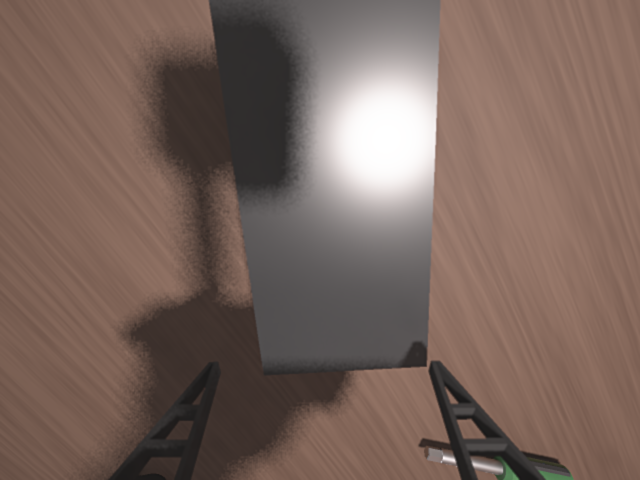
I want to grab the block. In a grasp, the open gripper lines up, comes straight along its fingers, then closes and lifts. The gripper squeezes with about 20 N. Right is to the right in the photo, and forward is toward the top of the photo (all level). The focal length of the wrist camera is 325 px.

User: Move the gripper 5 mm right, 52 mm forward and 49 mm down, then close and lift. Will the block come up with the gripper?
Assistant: Yes

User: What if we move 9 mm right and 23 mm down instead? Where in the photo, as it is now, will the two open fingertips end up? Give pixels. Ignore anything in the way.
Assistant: [256, 330] and [433, 329]

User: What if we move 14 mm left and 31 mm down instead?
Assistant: [207, 318] and [374, 317]

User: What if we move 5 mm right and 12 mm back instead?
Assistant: [237, 394] and [440, 393]

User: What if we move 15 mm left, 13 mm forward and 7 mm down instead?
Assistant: [179, 323] and [383, 321]
